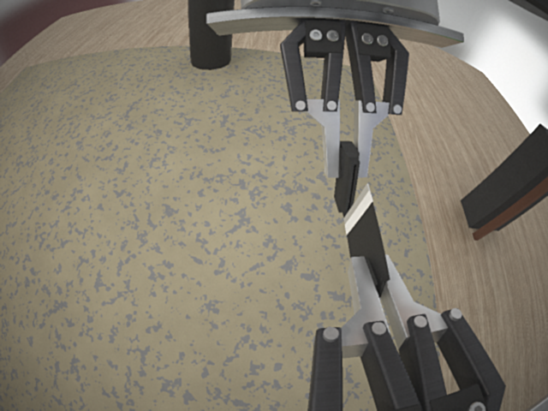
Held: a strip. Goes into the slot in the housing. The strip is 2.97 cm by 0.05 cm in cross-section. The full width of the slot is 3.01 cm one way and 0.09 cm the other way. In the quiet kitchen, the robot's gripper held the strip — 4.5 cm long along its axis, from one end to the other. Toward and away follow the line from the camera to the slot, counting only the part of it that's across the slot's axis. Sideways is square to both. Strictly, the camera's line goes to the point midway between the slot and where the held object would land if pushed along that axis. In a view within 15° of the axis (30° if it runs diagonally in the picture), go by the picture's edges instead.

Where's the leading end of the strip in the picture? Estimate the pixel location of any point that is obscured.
(355, 202)
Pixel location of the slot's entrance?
(351, 191)
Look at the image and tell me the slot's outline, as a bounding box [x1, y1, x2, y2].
[347, 165, 356, 214]
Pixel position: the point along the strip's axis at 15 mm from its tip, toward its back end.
(360, 229)
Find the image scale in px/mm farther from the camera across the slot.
1.6
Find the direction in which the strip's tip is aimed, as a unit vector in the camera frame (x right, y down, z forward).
[0.00, -0.82, 0.57]
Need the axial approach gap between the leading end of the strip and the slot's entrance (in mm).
5.1
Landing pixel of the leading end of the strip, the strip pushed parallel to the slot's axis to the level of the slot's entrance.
(352, 196)
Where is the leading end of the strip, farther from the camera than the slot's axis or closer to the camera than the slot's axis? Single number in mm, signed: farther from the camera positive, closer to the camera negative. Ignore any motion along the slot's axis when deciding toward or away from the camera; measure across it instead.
3.0
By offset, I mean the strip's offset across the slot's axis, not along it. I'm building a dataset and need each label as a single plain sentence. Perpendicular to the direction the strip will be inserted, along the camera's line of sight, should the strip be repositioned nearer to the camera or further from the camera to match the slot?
It should be repositioned nearer to the camera.
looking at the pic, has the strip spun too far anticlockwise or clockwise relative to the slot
clockwise
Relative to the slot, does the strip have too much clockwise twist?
Yes.
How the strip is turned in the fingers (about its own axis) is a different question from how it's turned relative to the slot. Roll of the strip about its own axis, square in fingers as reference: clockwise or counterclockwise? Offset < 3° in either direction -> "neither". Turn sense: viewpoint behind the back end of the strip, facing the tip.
clockwise
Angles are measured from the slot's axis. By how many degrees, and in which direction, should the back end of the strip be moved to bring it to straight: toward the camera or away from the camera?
17°, toward the camera
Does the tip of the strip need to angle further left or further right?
Further left
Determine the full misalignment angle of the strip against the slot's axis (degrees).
19
